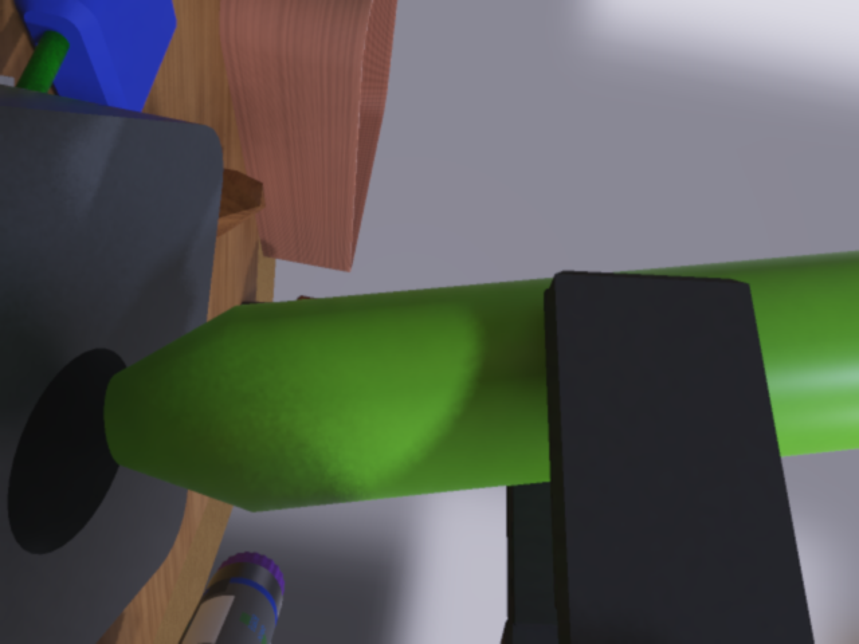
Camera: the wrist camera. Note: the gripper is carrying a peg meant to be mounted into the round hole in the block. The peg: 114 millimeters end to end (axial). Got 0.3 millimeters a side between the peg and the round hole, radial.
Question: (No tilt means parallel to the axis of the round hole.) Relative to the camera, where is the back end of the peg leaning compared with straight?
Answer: Away from the camera
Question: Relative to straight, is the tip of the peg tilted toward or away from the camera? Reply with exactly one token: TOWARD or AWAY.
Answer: TOWARD
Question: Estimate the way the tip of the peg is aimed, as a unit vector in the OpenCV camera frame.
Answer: [-0.99, 0.09, -0.06]
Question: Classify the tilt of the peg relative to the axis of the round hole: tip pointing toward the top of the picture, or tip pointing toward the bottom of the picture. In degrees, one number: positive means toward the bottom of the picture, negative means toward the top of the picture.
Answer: 19
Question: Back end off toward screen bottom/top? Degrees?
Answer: Toward screen top, 19°
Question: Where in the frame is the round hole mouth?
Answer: (78, 449)
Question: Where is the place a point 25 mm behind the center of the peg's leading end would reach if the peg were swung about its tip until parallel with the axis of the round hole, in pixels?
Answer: (342, 472)
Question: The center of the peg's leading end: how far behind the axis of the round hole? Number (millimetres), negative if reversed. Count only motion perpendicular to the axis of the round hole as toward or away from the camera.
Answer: -2.8
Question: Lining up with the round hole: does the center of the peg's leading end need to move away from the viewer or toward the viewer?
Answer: Away
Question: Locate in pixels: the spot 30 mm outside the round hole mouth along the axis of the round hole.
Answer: (335, 511)
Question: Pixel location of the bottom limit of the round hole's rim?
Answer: (42, 554)
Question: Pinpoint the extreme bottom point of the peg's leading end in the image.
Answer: (122, 466)
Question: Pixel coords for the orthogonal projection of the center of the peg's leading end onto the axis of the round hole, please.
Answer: (120, 459)
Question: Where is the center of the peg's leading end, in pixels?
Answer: (122, 419)
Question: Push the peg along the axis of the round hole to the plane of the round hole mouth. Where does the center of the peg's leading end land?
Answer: (79, 409)
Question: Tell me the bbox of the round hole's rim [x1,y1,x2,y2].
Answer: [7, 348, 132, 554]
